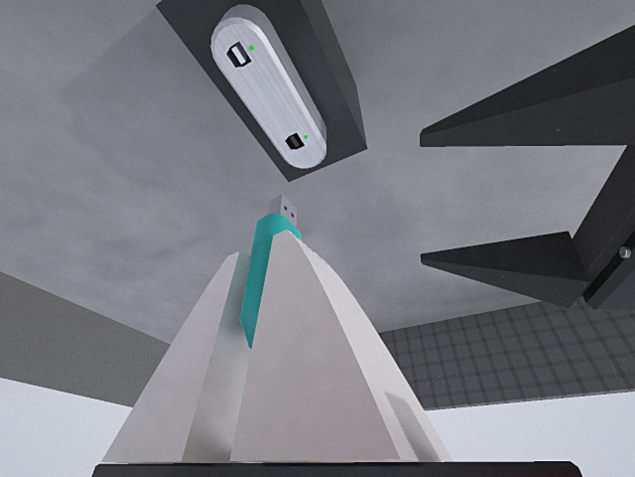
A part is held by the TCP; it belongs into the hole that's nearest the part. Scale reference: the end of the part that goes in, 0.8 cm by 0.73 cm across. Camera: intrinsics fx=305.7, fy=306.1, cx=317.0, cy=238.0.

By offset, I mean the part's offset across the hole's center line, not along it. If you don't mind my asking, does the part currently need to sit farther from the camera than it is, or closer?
farther

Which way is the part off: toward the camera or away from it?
Toward the camera, 15.0 mm.

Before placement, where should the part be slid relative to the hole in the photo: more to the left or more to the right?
It should be slid more to the right.

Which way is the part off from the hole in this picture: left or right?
left

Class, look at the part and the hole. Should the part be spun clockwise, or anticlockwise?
clockwise

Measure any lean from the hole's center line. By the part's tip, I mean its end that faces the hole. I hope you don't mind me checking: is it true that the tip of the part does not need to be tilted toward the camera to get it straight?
No

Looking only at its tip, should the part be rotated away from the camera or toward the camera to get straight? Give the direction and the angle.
Toward the camera, 5.5°
